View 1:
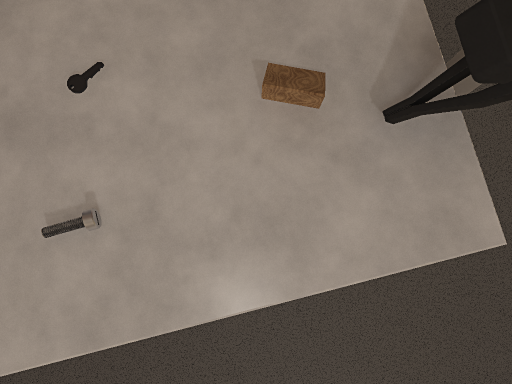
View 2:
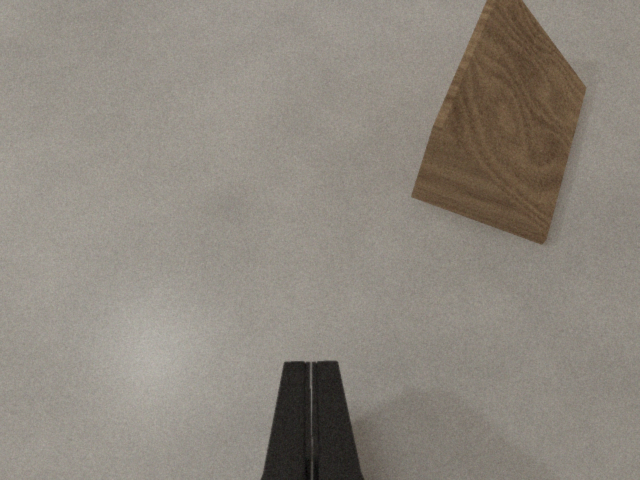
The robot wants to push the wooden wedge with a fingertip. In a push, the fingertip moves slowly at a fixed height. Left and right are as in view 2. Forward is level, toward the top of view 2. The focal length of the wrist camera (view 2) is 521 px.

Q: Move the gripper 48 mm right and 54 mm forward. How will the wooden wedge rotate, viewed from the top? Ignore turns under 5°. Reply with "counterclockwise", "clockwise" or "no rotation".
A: counterclockwise

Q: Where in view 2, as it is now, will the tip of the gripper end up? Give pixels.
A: (506, 181)
